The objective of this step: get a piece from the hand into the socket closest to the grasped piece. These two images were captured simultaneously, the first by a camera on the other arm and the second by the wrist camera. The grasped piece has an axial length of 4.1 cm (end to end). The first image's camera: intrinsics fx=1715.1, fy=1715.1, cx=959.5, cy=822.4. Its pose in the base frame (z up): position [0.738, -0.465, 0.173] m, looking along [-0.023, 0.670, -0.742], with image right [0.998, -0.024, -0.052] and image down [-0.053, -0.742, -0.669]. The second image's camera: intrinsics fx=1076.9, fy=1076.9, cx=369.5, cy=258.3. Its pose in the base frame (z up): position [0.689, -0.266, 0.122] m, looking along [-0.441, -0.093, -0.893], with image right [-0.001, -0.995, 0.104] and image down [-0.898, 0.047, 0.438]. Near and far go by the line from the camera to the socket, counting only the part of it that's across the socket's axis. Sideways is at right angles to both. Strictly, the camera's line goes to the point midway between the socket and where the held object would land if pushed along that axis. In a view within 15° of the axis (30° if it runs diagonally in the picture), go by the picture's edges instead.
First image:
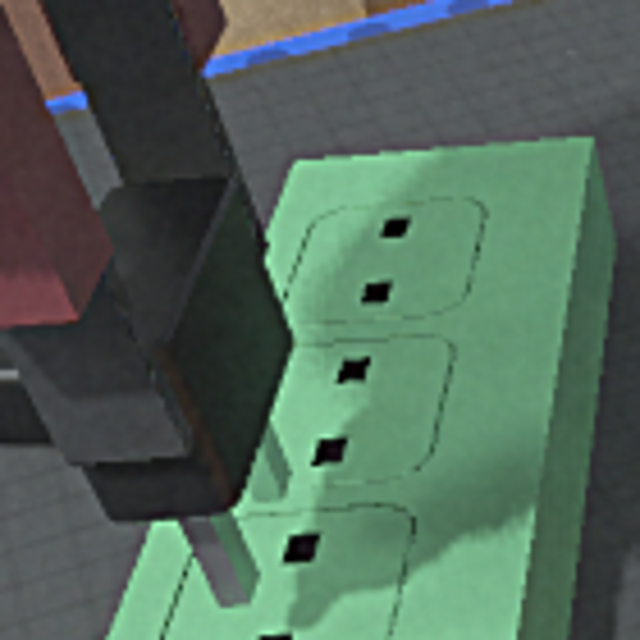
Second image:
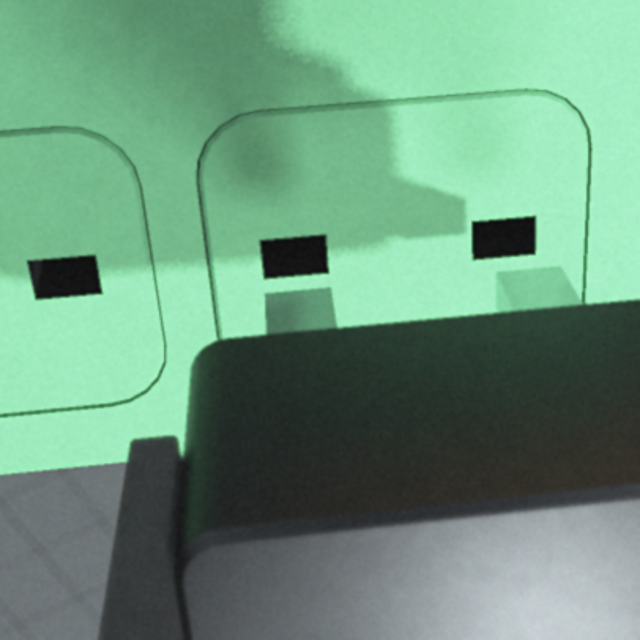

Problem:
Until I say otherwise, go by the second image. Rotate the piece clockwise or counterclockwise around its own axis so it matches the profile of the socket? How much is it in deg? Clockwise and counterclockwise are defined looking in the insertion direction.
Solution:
0°
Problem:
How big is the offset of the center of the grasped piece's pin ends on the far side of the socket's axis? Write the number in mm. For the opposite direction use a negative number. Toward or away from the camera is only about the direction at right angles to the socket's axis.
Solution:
0.2
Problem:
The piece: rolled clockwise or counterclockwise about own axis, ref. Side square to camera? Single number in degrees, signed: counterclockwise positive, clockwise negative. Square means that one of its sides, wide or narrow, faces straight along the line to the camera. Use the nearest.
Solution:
-13
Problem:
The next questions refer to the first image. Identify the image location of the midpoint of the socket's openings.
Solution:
(286, 598)
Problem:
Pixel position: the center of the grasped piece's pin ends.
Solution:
(258, 540)
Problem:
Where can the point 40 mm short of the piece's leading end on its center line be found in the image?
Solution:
(137, 270)
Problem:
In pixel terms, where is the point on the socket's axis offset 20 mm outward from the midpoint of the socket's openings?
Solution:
(233, 480)
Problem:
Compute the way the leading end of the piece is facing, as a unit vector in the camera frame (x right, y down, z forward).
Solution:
[0.05, 0.67, 0.74]
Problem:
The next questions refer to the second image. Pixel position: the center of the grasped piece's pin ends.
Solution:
(413, 295)
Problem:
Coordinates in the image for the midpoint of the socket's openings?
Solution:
(400, 247)
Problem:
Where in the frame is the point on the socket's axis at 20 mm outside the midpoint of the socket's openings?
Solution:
(429, 345)
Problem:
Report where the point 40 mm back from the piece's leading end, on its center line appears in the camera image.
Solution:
(503, 594)
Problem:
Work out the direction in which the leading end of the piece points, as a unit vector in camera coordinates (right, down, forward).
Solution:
[-0.10, -0.44, 0.89]
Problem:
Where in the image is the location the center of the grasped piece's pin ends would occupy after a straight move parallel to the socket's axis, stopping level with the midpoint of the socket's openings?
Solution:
(400, 249)
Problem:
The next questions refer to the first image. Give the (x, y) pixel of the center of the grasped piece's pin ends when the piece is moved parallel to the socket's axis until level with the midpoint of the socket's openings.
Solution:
(284, 598)
